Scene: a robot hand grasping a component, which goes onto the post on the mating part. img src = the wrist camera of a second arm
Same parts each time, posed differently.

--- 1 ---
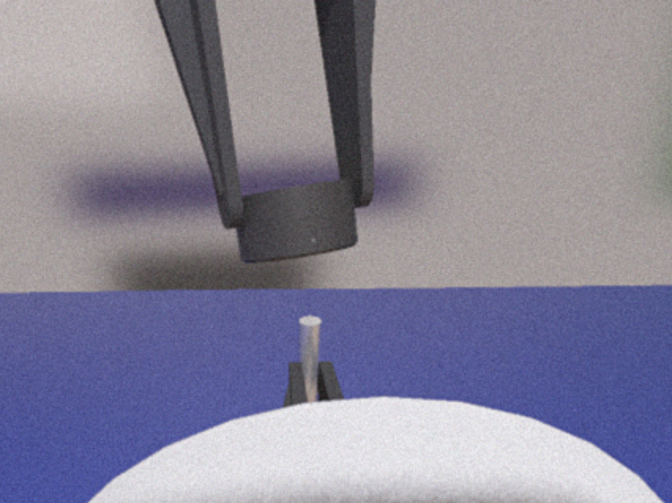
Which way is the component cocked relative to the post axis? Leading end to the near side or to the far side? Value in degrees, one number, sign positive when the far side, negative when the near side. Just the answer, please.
-14
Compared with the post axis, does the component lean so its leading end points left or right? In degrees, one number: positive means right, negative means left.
+9
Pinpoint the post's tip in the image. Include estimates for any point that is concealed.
[310, 320]

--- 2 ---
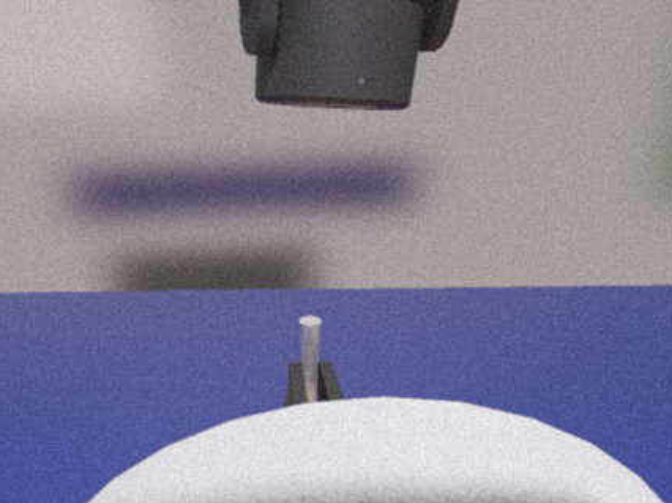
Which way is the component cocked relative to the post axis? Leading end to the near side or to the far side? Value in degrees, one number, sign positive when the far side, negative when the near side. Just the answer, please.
-6
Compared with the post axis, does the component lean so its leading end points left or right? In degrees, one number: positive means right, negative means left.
-3
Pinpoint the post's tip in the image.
[310, 320]

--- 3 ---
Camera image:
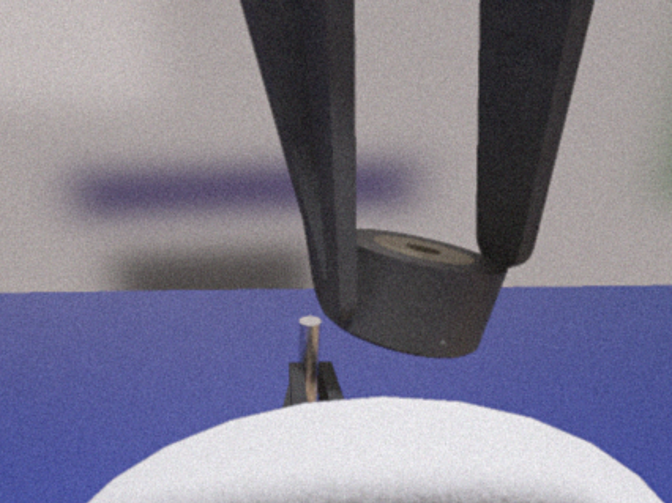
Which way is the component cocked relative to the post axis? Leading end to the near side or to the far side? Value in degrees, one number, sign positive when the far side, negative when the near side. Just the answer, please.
-7
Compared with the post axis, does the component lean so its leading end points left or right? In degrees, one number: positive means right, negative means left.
-10
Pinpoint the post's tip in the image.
[310, 320]

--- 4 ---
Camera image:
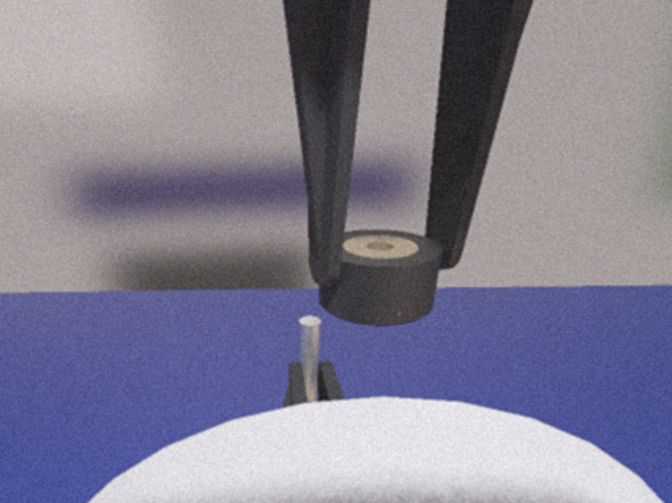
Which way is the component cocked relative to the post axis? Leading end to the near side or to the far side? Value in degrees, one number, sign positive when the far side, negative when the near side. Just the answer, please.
0
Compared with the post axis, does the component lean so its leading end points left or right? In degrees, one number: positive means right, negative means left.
0
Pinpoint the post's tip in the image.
[310, 320]

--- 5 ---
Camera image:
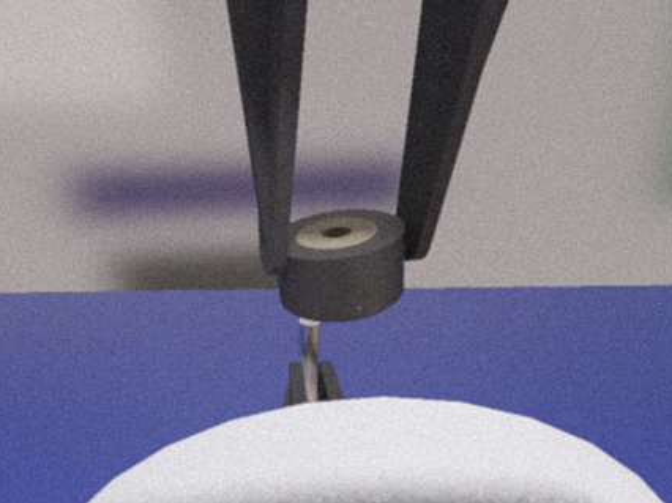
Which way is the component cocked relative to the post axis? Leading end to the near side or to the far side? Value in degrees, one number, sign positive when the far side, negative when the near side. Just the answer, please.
+5
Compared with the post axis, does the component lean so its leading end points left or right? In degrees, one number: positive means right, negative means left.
+8
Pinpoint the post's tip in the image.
[310, 320]

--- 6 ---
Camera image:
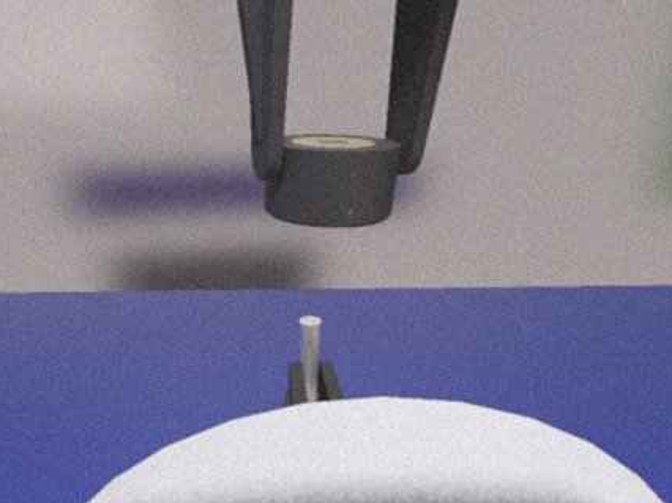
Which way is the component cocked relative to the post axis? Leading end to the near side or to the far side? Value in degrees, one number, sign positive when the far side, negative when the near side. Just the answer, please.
-1
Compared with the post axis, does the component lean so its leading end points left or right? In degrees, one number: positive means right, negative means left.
-2
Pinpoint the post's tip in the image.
[310, 320]
